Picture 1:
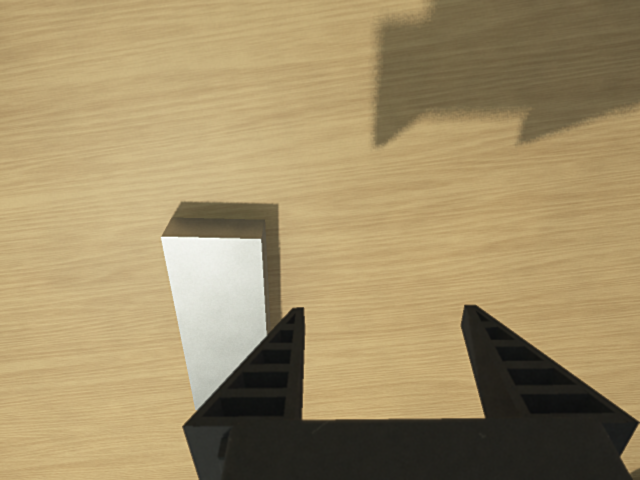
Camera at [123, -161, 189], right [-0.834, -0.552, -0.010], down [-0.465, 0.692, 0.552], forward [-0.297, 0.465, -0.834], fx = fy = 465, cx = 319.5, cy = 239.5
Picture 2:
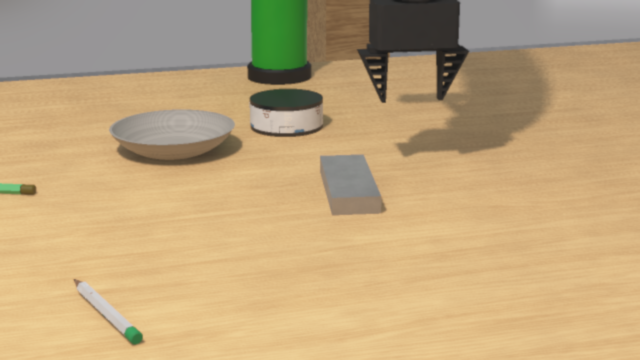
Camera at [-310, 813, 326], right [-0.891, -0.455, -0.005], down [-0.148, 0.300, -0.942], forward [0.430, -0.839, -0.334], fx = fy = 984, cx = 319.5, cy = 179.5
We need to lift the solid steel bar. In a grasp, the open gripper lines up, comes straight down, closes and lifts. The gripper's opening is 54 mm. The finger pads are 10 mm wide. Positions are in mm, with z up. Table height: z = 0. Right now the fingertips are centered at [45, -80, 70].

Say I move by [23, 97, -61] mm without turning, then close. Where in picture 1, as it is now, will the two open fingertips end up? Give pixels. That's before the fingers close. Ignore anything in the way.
[175, 333] and [275, 331]

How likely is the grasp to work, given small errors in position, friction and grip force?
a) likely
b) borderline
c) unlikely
a

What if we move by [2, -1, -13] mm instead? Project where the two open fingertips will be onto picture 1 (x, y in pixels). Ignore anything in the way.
[302, 290] and [451, 287]

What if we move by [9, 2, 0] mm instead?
[279, 309] and [438, 306]

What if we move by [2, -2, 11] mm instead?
[301, 334] and [470, 332]

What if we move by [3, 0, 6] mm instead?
[295, 326] and [459, 324]

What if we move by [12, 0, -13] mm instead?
[278, 279] and [428, 276]

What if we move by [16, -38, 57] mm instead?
[327, 362] and [608, 359]

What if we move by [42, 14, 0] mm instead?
[175, 290] and [338, 287]
